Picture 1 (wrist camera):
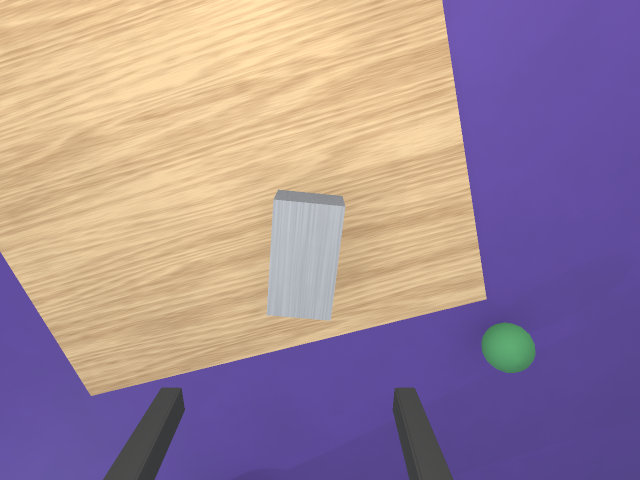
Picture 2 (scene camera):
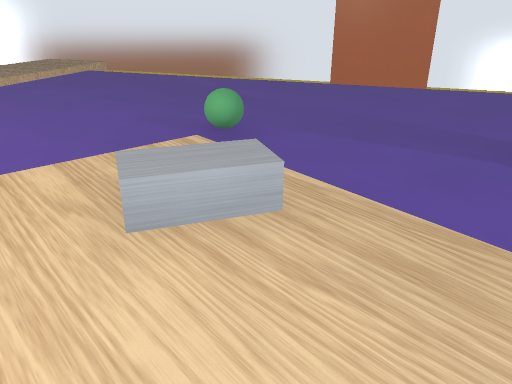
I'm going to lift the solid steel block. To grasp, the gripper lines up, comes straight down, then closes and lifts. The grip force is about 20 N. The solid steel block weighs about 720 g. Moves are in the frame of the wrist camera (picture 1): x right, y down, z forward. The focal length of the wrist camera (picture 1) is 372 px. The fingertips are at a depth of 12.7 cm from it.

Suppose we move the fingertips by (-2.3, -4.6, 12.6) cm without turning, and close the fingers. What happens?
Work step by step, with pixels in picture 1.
Open fingertips: (217, 252) and (323, 252)
Their height above the table: 0.8 cm
Way in: a finger hits the solid steel block at (324, 256).
Answer: A finger hits the solid steel block on the way in.

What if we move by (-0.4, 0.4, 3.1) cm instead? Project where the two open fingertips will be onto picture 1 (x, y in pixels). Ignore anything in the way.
(202, 377) and (370, 377)

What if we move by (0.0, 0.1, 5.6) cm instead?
(225, 351) and (371, 351)
